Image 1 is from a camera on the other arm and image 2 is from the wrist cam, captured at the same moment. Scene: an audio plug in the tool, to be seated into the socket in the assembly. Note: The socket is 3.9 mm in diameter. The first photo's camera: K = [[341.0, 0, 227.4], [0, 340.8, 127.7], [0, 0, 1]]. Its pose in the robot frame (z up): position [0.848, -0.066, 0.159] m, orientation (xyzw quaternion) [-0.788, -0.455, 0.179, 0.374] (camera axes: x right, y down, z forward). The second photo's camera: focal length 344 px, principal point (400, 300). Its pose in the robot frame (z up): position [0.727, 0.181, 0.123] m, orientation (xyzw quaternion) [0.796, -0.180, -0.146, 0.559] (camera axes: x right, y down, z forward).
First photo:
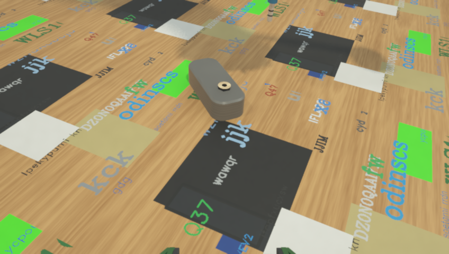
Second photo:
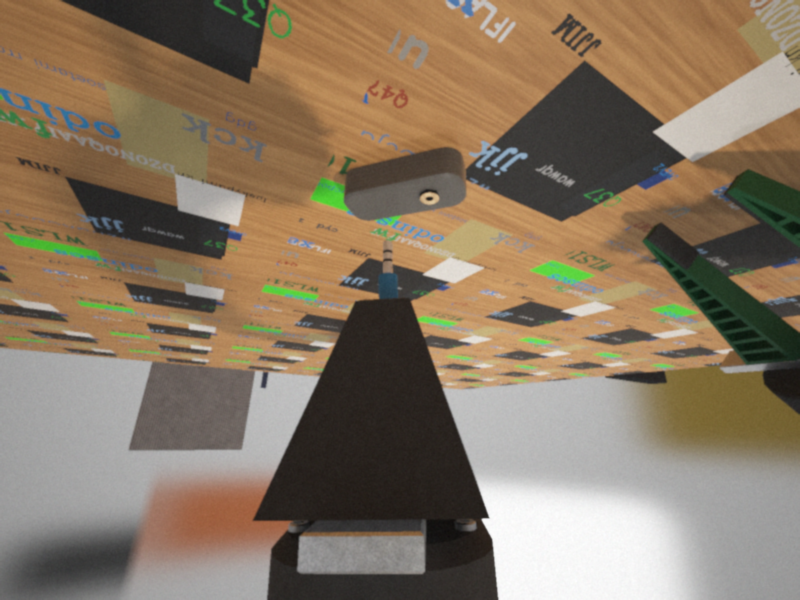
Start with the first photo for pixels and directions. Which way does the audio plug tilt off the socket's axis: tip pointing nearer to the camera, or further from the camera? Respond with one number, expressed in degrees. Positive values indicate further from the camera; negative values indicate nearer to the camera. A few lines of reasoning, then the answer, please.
If it were straight, the audio plug would be seen about 67° from end-on
It's seen about 64° from end-on
Its back end leans 67 - 64 = 3° nearer to the camera, so its tip points further from the camera
=> 3

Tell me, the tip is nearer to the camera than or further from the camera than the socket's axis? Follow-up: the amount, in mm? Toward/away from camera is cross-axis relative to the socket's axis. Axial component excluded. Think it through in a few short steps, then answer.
The first photo: tip at (269, 21), socket at (224, 85)
The second photo: tip at (387, 241), socket at (429, 198)
Let g be the gap along the axis, d the offset away from the first photo's camera, and s the offset to the right in the first photo
s ≈ 27.2 mm
In the first photo it looks 46.5 mm out along the axis: 0.83 g + 0.56 d - 0.04 s = 46.5
In the second photo it looks -15.5 mm across the axis (right is positive): -0.97 d + 0.25 s = -15.5
Solving: g = 41.8 mm, d = 23.0 mm
=> Further, 23.0 mm

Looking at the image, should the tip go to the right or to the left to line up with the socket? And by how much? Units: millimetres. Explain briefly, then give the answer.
Tip at (269, 21), socket at (224, 85)
Gap along the axis ≈ 41.7 mm
Pushed straight in, it lands at (261, 72)
Its miss has a component of 35.9 px to the right
Scale that way ≈ 1.32 px/mm
Offset = 35.9 / 1.32 = 27.2 mm
=> Left, 27.2 mm
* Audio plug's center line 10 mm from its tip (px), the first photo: (271, 7)
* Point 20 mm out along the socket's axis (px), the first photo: (225, 61)
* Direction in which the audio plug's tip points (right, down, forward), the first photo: [-0.07, 0.71, 0.70]
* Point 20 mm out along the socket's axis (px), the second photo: (429, 234)
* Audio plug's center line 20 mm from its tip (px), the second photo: (388, 292)
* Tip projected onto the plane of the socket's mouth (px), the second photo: (391, 151)

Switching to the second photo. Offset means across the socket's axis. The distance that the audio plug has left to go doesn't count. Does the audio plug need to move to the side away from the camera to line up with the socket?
Yes

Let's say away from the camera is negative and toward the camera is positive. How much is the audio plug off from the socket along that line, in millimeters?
+31.1 mm
